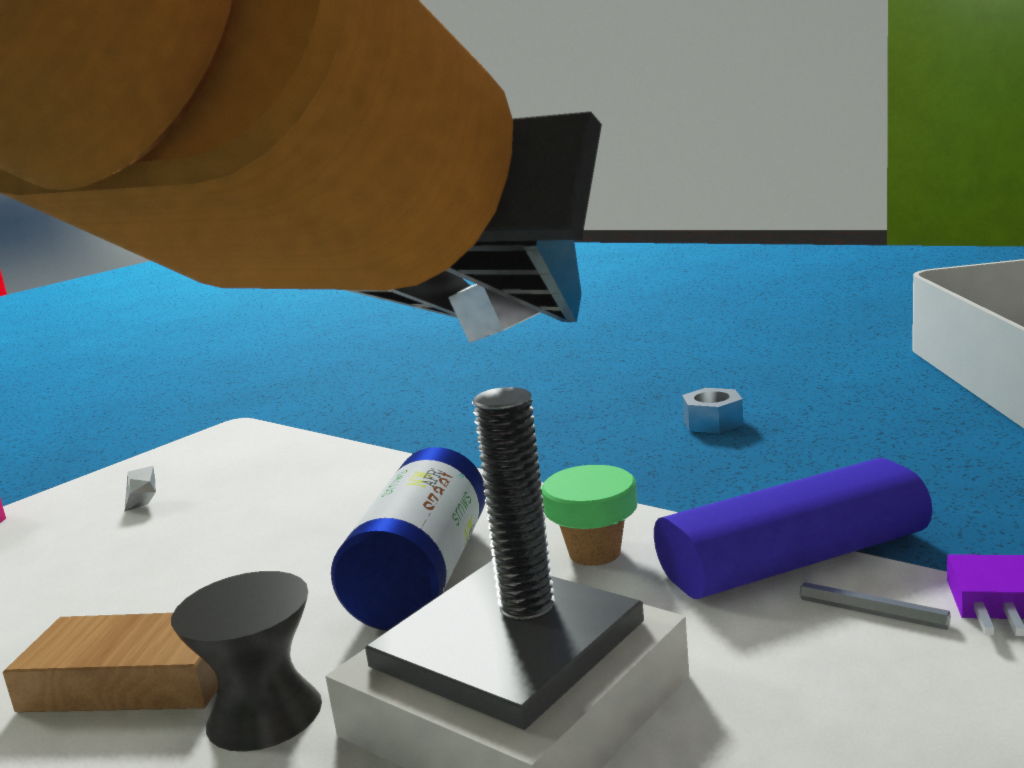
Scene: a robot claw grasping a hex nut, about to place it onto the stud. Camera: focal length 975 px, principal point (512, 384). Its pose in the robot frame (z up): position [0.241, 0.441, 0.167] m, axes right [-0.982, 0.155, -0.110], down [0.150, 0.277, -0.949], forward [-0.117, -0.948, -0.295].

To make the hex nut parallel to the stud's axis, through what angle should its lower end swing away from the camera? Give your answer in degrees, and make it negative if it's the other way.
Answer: 10
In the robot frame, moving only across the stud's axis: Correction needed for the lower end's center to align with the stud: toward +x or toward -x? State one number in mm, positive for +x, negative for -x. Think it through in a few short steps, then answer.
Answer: Move to the right ≈ -6.5 mm, along [-0.99, 0.12, 0.00]
Move further from the camera ≈ -16.7 mm, along [-0.12, -0.99, 0.00]
x: -6.5 × -0.99 + -16.7 × -0.12 = 8.4 mm
=> 8.4
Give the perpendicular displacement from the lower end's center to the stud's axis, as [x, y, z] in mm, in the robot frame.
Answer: [8.5, 15.8, 0.0]
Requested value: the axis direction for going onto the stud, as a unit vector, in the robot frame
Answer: [0.00, 0.00, -1.00]
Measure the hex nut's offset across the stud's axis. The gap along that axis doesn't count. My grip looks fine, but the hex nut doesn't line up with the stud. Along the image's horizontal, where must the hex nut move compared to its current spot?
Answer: To the left of it.
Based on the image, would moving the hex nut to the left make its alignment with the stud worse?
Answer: No
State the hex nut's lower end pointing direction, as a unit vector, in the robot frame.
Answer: [-0.29, 0.20, -0.94]
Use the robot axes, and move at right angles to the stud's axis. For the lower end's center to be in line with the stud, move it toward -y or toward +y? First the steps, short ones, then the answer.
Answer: Move to the right ≈ -6.5 mm, along [-0.99, 0.12, 0.00]
Move further from the camera ≈ -16.7 mm, along [-0.12, -0.99, 0.00]
y: -6.5 × 0.12 + -16.7 × -0.99 = 15.8 mm
=> +y
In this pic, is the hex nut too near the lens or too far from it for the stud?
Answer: Too far
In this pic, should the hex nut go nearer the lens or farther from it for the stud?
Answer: Nearer
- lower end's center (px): (517, 320)
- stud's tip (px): (501, 396)
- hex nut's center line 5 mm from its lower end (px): (510, 303)
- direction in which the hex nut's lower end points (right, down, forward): [0.41, 0.90, 0.12]
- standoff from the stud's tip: 15.7 mm
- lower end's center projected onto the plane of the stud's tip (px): (523, 375)
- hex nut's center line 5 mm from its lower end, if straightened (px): (515, 302)
